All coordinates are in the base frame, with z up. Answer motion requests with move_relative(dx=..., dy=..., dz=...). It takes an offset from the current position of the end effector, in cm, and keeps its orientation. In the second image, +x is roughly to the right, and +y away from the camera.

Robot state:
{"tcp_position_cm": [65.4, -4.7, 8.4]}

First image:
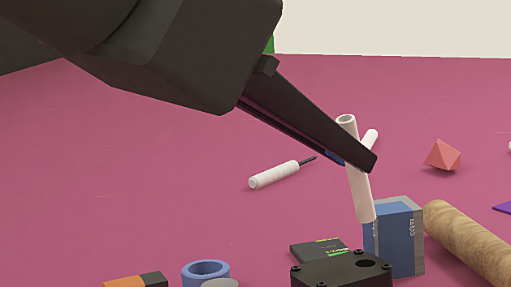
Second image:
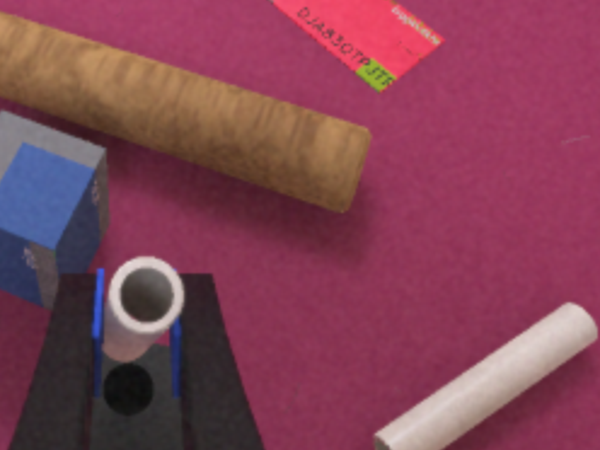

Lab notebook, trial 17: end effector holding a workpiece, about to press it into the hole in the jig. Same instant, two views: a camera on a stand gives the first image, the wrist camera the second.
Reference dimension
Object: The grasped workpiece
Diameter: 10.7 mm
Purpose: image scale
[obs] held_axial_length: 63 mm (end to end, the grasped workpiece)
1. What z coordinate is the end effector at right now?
8.4 cm
